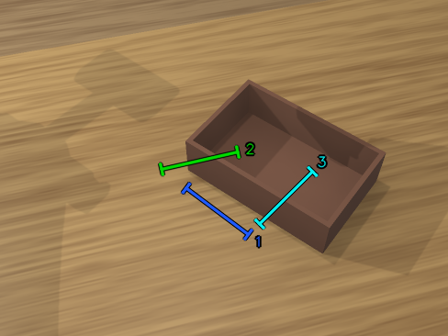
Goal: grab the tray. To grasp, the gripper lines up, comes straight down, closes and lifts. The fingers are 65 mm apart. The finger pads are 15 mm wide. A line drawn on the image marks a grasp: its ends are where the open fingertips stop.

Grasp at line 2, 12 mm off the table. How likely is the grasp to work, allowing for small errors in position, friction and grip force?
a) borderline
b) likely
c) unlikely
b
